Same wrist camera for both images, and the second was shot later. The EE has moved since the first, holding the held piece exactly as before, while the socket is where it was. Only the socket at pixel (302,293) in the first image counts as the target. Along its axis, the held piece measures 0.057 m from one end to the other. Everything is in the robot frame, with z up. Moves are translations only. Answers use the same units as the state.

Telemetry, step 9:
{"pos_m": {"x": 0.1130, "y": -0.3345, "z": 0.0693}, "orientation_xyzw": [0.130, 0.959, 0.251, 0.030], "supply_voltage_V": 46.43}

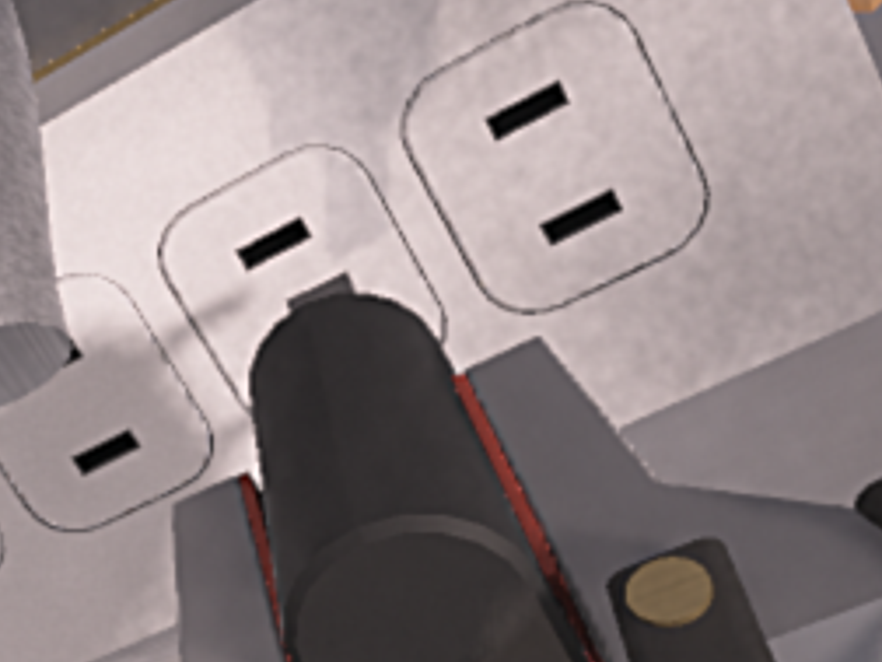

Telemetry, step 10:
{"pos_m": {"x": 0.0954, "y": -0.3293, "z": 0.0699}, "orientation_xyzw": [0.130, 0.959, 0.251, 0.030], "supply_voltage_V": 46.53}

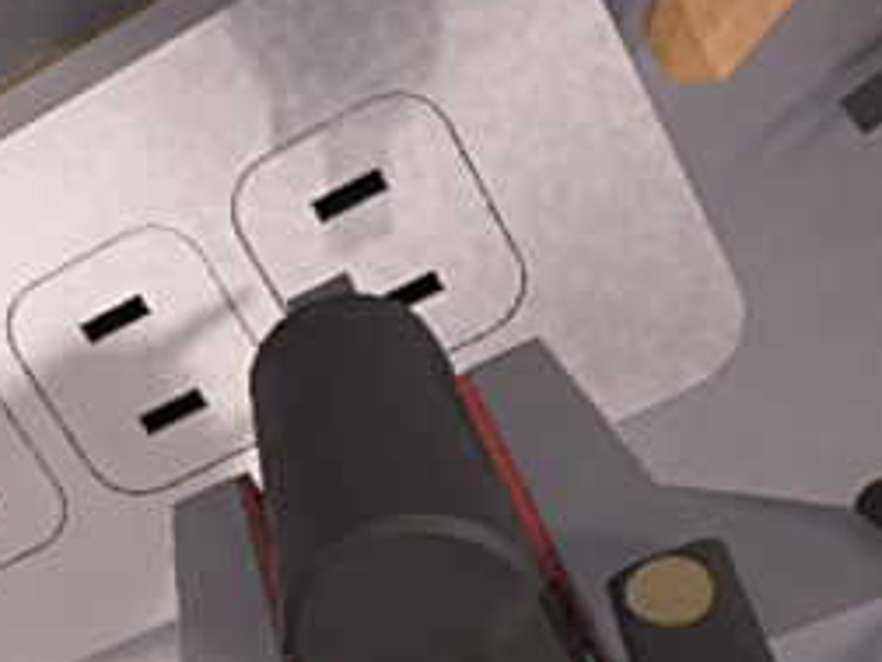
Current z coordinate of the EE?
0.0699
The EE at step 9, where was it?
{"x": 0.1130, "y": -0.3345, "z": 0.0693}
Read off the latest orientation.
[0.130, 0.959, 0.251, 0.030]
